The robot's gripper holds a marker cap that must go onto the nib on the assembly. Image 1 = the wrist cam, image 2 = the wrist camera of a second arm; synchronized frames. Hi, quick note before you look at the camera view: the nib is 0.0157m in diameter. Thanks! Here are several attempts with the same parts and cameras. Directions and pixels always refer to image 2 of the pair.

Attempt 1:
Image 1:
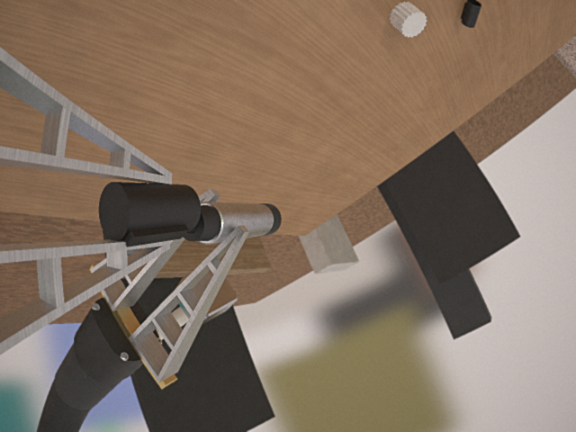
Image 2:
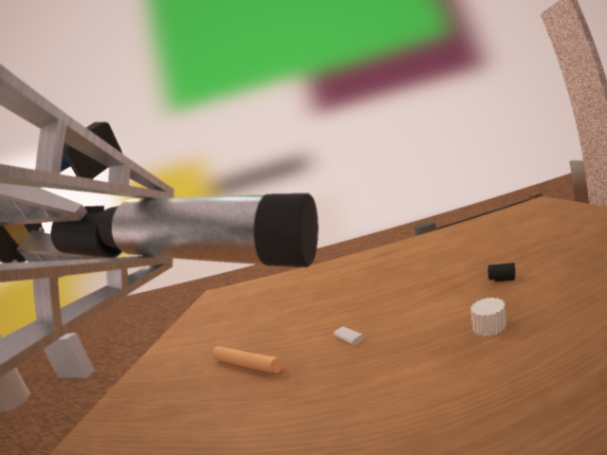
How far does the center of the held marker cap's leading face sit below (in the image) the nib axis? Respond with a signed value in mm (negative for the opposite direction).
2.9

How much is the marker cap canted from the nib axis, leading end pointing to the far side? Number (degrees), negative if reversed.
3.2

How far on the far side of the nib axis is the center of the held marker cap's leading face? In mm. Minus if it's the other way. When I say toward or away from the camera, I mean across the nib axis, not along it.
6.2

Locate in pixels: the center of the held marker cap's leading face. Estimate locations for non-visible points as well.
[112, 234]

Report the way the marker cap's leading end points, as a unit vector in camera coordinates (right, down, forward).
[0.98, 0.00, -0.21]

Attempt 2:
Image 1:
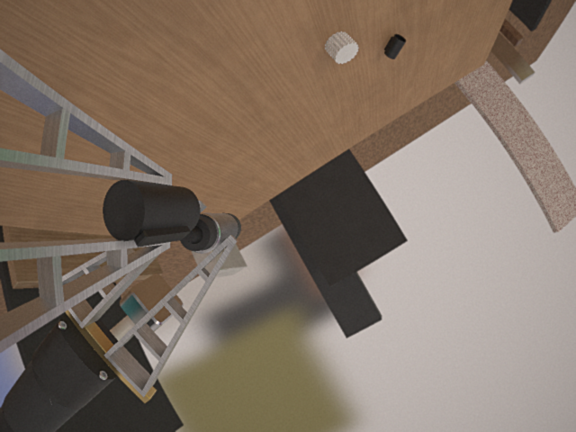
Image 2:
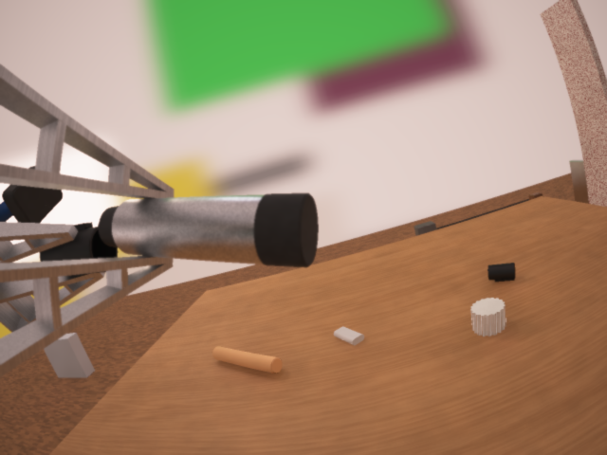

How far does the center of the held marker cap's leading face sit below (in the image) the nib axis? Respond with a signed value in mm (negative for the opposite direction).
8.5

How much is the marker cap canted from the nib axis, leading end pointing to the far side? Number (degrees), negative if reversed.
10.2

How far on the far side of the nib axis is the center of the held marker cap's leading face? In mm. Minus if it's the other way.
5.8

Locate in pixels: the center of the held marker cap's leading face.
[104, 248]

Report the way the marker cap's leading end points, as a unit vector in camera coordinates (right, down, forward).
[0.99, -0.14, -0.08]

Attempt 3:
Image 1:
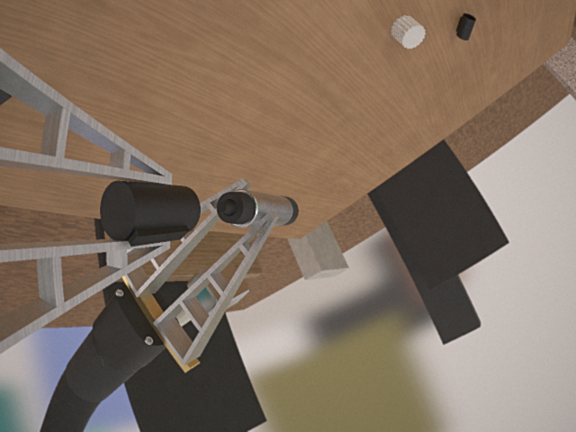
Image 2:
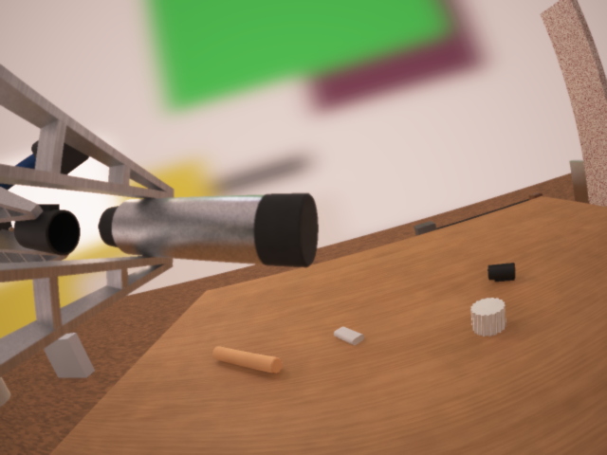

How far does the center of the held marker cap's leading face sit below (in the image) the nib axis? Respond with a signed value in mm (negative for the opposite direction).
3.0

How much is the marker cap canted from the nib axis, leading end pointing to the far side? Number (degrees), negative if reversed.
1.6

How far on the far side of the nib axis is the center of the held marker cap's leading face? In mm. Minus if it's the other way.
-5.3

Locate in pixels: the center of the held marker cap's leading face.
[64, 232]

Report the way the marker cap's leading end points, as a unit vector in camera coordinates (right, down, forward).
[0.97, 0.03, -0.24]

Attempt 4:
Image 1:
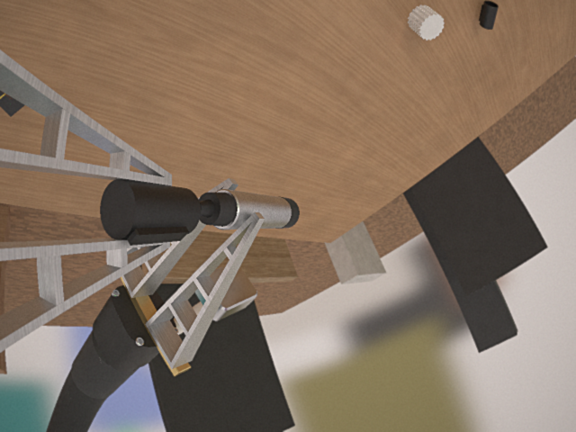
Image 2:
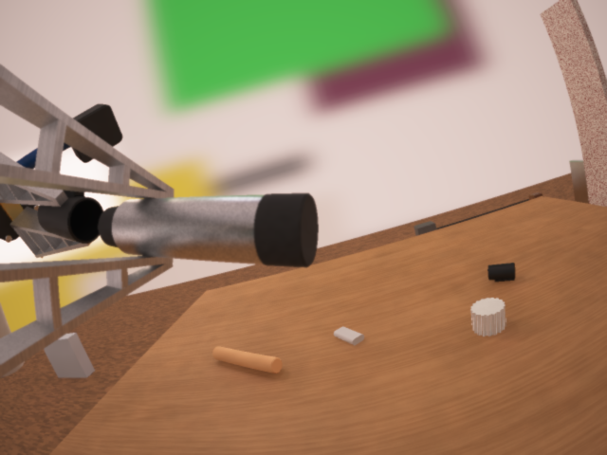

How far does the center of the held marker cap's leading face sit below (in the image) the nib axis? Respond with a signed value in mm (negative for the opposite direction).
-2.1

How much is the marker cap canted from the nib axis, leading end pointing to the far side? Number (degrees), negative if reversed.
-5.1

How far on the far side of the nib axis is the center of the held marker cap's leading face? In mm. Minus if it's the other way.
-0.4

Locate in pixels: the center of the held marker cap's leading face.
[87, 220]

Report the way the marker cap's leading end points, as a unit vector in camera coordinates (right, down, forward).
[0.93, 0.10, -0.35]

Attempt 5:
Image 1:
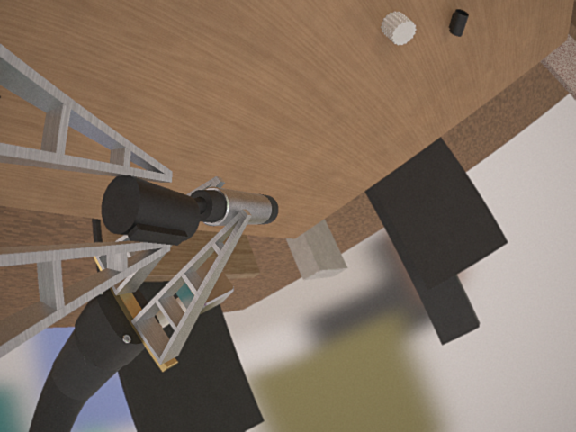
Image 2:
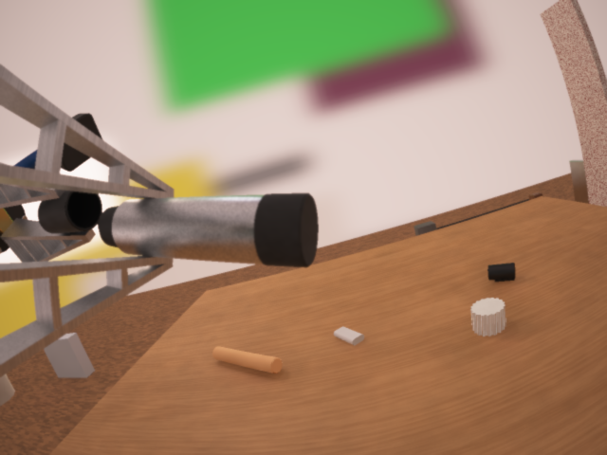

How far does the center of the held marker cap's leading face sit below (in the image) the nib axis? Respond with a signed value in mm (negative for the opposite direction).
-7.1

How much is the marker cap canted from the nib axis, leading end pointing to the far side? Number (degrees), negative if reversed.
-6.9

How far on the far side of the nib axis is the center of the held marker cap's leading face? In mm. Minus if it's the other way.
-0.2

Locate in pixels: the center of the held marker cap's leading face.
[84, 207]

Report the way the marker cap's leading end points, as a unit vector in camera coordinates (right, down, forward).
[0.92, -0.06, -0.38]

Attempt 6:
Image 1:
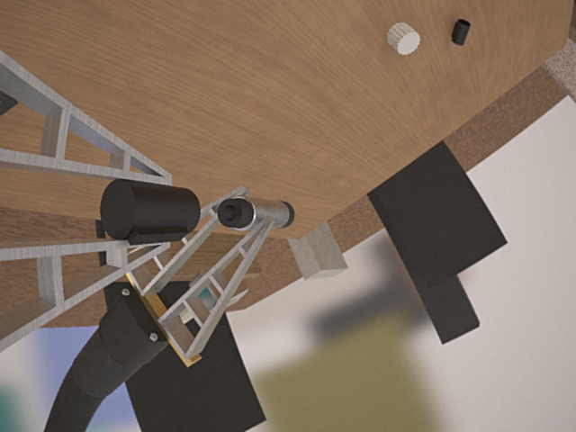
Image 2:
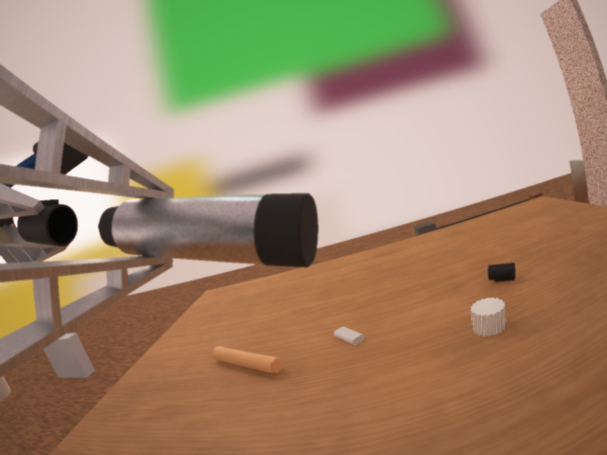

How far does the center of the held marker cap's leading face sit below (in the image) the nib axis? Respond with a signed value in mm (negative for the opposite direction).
0.0

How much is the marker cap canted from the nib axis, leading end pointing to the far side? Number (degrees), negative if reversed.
0.0

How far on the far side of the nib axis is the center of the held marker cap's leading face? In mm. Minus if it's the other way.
0.0

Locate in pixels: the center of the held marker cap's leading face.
[62, 225]

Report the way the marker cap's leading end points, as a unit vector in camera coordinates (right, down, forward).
[0.96, 0.00, -0.27]
